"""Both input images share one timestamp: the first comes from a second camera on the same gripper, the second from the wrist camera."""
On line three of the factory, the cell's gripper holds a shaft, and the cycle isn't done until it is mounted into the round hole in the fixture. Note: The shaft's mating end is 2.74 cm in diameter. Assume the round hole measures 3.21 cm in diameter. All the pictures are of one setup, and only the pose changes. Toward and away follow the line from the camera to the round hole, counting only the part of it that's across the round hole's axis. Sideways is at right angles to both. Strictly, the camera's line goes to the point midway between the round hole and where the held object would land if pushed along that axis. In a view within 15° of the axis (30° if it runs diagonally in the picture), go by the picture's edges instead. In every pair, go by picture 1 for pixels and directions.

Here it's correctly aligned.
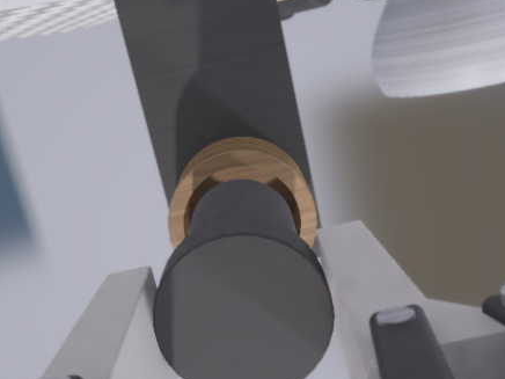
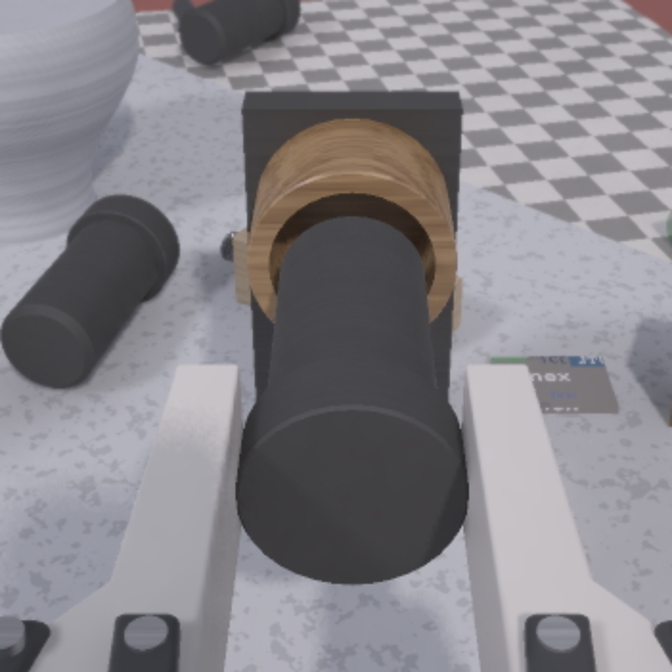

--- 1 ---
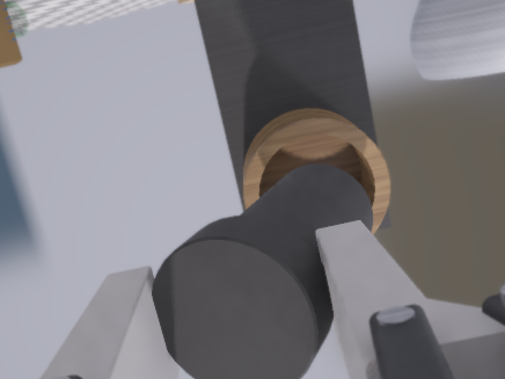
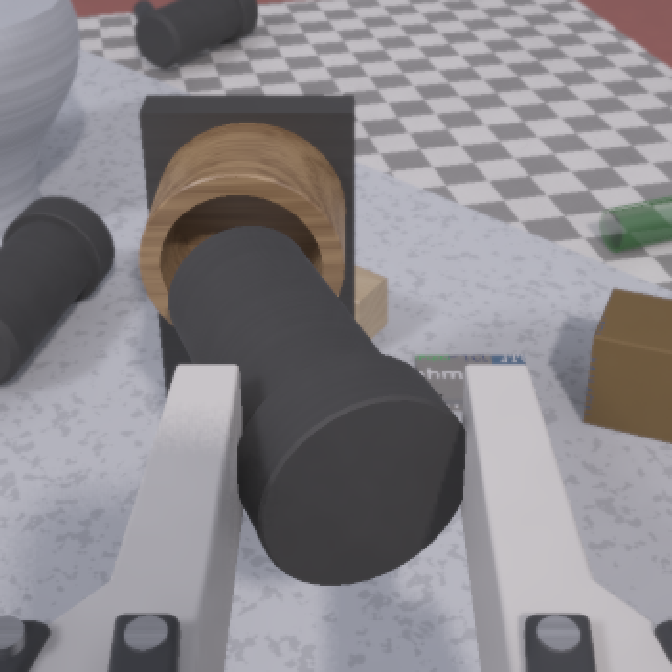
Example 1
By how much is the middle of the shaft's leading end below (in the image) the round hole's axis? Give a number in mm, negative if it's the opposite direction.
+2.7
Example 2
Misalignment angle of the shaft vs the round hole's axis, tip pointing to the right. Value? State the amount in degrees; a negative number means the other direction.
+22
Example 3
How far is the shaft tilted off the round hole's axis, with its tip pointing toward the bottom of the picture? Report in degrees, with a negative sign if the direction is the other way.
-5
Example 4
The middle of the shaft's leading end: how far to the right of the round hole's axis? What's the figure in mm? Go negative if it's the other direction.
+0.3
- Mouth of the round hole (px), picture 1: (317, 192)

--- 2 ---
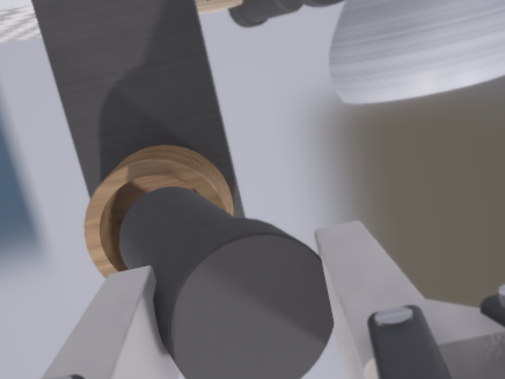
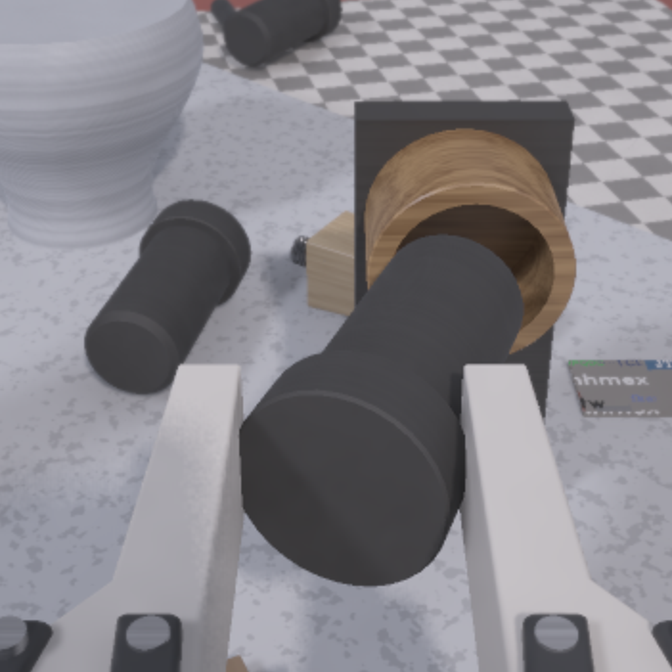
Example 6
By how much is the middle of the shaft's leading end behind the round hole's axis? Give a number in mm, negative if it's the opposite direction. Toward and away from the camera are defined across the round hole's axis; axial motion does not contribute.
-2.5
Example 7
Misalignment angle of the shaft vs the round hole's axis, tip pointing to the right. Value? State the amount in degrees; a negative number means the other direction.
-19
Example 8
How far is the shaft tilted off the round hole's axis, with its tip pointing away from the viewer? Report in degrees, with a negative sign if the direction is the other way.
+9
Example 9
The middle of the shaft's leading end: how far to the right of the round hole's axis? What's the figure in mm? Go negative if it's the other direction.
+3.1
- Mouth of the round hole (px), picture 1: (157, 233)

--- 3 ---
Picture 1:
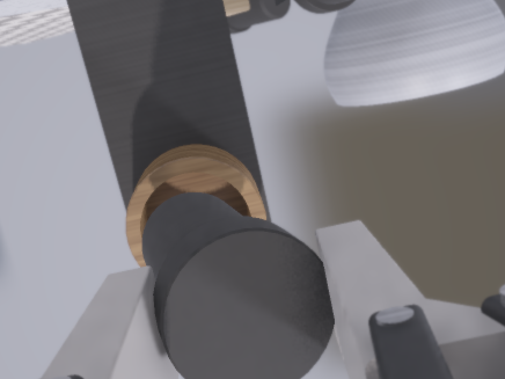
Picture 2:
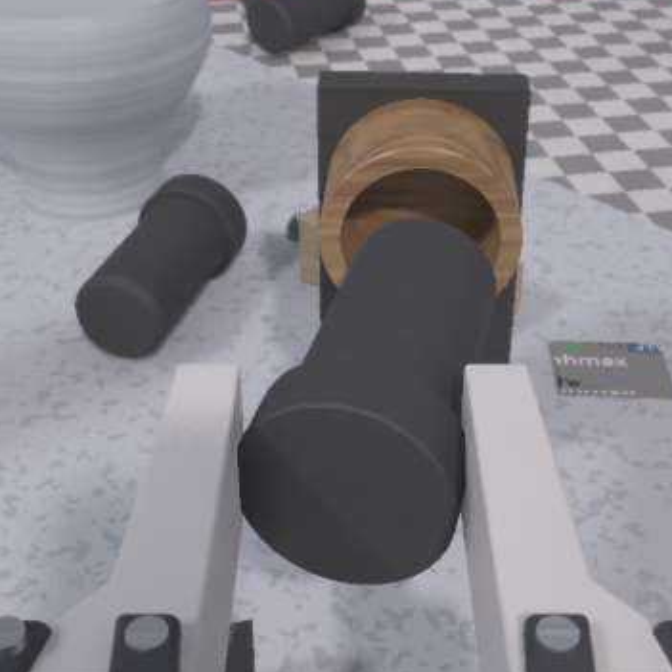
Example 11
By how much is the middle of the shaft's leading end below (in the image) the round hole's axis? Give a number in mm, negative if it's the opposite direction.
+0.2
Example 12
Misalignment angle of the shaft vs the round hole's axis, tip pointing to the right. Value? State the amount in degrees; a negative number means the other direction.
-11
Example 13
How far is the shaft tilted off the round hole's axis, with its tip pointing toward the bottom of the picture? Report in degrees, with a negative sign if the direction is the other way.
+3
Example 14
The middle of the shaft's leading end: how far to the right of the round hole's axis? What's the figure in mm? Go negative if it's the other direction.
-1.1
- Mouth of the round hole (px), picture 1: (196, 227)
